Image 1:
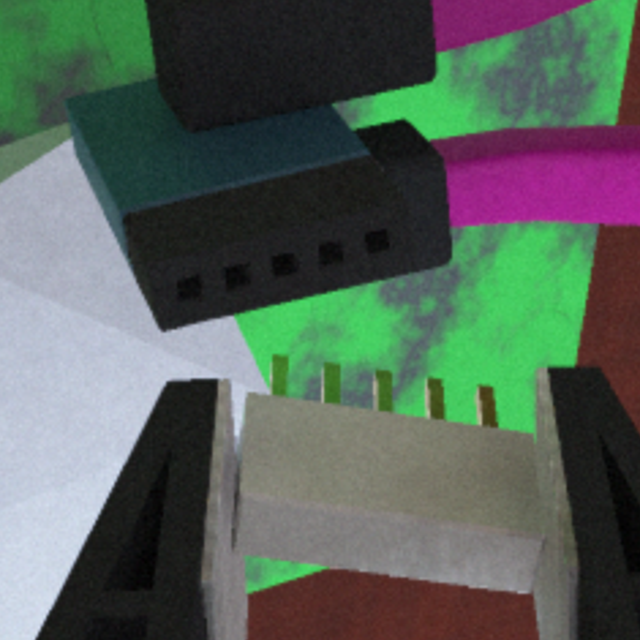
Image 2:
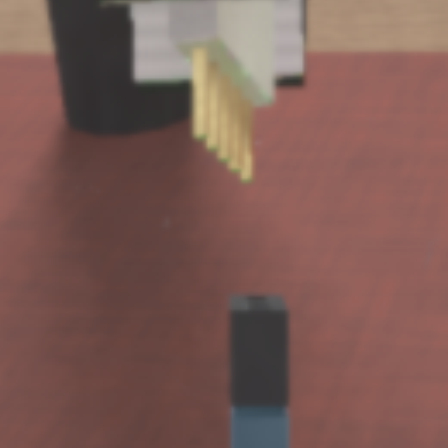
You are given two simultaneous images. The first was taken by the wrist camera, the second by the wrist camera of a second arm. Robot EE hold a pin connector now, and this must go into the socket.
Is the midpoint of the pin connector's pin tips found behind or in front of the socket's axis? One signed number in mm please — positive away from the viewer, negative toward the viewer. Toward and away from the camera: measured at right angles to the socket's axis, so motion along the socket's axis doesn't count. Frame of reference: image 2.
-3
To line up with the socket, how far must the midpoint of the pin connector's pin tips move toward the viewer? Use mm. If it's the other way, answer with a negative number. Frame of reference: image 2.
-3
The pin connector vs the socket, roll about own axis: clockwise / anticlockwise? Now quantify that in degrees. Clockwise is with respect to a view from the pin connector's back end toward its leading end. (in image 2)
17 degrees clockwise
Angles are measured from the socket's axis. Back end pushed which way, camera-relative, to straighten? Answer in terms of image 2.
Toward the camera.
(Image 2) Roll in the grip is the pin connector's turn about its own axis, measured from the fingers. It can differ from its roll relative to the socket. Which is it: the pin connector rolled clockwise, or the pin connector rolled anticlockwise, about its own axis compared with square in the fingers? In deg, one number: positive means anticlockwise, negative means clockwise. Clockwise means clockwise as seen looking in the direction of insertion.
-12
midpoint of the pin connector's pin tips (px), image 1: (382,376)
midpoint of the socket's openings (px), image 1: (285,265)
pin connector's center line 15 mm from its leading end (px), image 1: (386,499)
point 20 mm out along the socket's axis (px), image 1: (365,393)
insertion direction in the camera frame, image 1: [-0.30, -0.47, 0.83]
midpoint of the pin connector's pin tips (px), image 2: (225,159)
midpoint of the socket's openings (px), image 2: (257,302)
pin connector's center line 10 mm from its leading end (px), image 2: (224,55)
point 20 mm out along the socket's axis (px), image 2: (256,90)
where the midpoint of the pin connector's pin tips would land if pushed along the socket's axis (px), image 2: (227,304)
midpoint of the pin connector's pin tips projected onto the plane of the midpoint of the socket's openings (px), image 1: (327,292)
